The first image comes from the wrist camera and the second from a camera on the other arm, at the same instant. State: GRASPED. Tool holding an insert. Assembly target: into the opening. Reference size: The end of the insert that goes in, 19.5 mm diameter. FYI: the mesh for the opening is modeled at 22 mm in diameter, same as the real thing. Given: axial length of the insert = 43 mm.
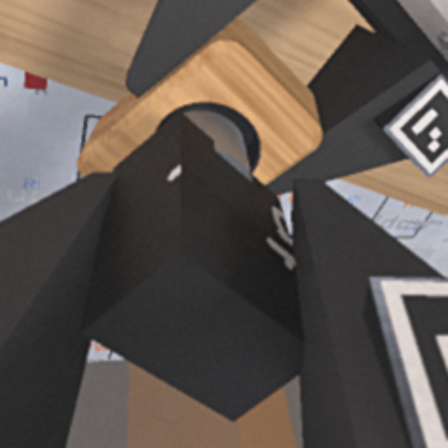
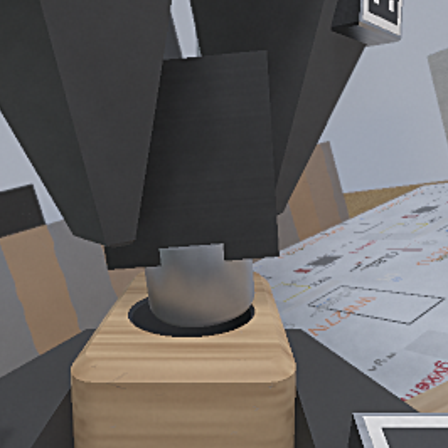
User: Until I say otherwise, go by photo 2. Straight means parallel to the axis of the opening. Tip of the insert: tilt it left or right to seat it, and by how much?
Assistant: Left by 5.5°
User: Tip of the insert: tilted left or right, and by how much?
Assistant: Right by 5.5°
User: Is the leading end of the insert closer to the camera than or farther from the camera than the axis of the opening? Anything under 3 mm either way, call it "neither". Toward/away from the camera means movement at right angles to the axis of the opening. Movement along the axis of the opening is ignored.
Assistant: neither
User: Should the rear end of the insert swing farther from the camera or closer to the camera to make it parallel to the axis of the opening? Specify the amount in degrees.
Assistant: Farther, 6.1°
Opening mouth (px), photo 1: (206, 149)
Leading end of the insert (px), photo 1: (197, 149)
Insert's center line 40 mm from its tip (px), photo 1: (208, 327)
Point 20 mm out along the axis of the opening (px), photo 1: (196, 218)
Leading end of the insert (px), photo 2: (202, 301)
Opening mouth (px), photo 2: (192, 309)
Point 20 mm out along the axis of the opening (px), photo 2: (191, 203)
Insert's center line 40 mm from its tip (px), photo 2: (178, 79)
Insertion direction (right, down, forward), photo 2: [0.00, 0.99, 0.13]
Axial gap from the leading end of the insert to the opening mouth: 1.5 mm
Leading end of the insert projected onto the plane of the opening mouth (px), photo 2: (202, 308)
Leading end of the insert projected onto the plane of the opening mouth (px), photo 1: (198, 144)
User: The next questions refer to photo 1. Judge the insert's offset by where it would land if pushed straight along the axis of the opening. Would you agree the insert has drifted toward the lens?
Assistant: Yes
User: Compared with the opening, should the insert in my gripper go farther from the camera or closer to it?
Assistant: It should go farther from the camera.
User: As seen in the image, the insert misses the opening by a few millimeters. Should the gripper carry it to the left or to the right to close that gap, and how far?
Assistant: To the right, 1.8 mm
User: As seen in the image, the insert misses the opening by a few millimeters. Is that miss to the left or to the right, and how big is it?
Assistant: To the left, 1.8 mm
